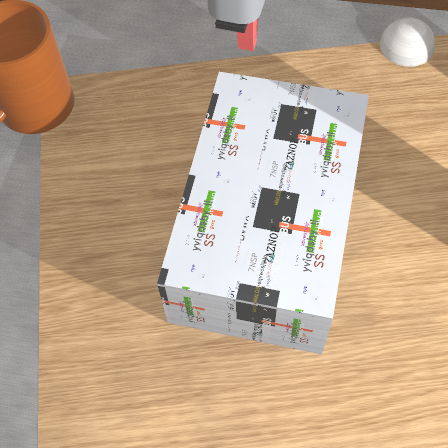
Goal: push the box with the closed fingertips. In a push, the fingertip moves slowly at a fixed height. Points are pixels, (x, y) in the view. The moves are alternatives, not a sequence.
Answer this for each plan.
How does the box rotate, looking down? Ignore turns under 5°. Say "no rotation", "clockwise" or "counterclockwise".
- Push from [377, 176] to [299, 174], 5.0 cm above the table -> counterclockwise
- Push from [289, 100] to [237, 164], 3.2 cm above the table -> counterclockwise
